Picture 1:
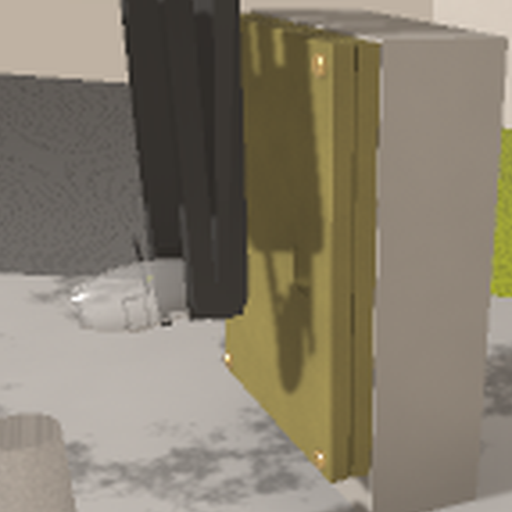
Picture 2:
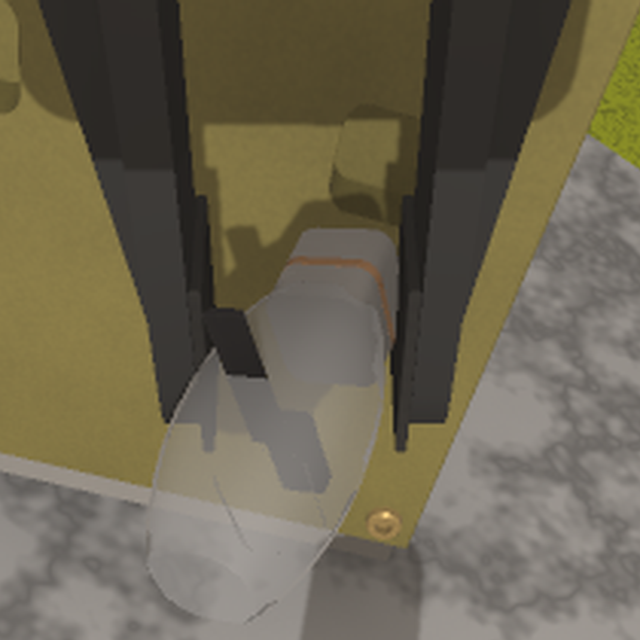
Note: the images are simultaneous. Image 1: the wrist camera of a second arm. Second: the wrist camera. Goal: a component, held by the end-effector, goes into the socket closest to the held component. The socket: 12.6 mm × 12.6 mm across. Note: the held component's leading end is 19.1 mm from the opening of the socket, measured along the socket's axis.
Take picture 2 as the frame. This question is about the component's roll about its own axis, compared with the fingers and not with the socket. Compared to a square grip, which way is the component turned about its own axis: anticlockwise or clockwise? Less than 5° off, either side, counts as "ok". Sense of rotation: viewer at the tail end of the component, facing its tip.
Anticlockwise
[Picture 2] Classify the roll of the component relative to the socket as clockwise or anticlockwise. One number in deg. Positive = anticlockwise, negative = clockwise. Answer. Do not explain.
27
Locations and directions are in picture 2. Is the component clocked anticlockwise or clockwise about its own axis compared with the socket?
Anticlockwise
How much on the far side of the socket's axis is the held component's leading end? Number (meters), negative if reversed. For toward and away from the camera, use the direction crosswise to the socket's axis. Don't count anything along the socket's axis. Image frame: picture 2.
-0.0006
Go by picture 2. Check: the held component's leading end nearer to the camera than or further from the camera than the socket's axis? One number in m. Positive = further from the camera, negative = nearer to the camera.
-0.0006
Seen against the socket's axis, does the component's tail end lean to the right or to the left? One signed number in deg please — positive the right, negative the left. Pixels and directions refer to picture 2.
-16
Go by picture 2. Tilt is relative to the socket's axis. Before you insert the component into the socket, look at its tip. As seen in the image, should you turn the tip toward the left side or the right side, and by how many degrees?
The left side, 16 degrees
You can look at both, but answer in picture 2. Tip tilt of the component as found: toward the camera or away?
As found, the tip is tilted 8° toward the camera.
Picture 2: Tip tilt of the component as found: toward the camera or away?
As found, the tip is tilted 8° toward the camera.
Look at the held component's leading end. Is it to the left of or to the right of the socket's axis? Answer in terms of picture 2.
Left
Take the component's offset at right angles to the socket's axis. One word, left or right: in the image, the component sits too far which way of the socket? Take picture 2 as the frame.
left
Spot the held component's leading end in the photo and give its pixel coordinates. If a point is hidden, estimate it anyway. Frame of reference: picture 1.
[234, 276]
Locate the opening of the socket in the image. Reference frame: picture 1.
[300, 271]
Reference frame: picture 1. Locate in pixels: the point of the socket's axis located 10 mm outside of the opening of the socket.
[267, 275]
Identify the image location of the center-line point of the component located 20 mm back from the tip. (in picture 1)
[162, 291]
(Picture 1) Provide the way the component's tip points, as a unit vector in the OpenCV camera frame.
[0.96, -0.22, 0.16]
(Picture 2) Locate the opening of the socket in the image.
[388, 171]
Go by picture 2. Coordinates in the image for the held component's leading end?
[356, 273]
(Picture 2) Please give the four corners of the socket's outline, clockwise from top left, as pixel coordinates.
[349, 100], [457, 132], [423, 235], [324, 207]
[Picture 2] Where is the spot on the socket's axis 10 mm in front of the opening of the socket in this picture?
[382, 227]
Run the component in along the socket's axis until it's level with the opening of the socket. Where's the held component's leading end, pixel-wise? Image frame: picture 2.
[368, 164]
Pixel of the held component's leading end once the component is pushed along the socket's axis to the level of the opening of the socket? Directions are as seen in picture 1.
[297, 268]
